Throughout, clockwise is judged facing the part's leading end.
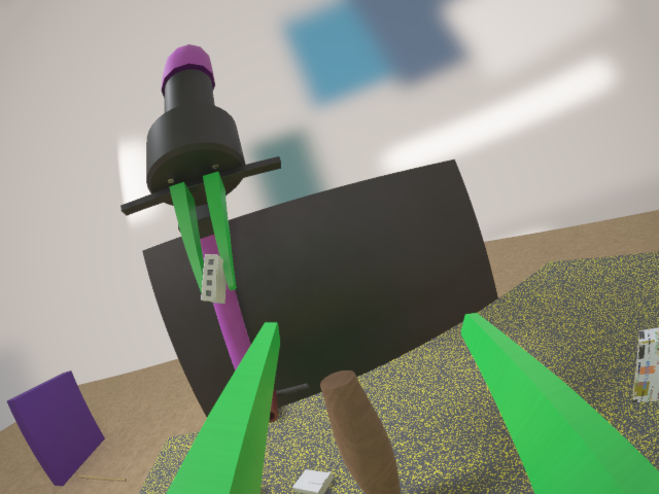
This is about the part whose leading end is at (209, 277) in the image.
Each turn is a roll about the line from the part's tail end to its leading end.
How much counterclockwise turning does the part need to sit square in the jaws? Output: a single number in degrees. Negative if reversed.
20
